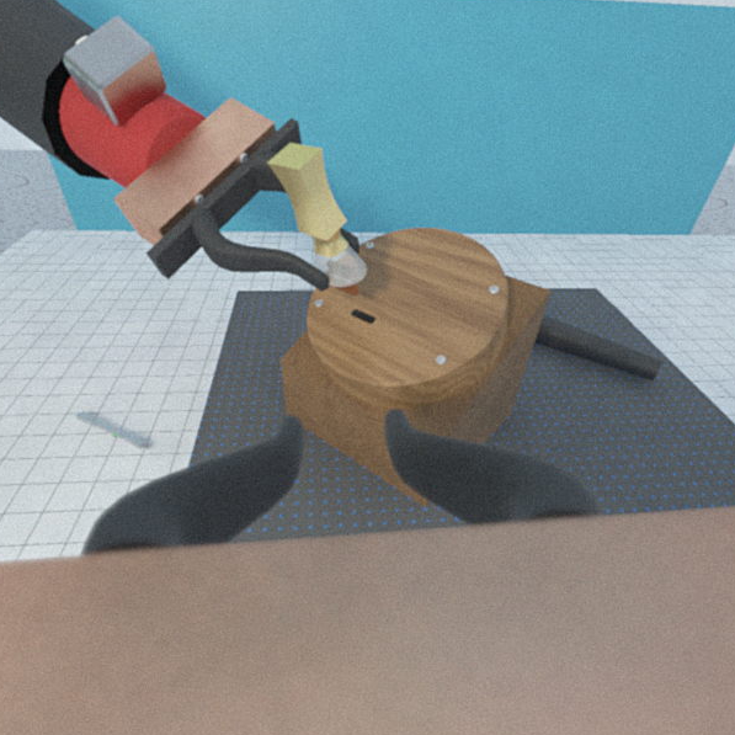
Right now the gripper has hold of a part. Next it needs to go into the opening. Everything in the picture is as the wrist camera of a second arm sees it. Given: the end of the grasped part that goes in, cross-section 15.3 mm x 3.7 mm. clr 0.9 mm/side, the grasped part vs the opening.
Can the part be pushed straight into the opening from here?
Not yet. Swing the part's rear end 4° to the near side, pivoting on its leading end. Shift the part 3 mm right and 3 mm to the near side. Then push it straight in.
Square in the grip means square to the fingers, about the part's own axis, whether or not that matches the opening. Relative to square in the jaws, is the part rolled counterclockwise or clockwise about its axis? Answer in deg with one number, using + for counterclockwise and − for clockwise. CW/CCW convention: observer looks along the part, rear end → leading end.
0
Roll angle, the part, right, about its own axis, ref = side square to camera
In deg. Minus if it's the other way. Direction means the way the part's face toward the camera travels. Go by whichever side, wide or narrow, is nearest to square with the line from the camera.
35
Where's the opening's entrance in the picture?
(363, 316)
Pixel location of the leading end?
(347, 290)
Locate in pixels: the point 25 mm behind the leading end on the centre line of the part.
(333, 253)
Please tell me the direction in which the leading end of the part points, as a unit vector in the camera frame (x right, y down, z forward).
[0.26, 0.53, 0.81]
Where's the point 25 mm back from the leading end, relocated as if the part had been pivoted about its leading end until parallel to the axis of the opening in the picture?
(333, 255)
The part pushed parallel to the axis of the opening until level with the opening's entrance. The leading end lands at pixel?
(357, 314)
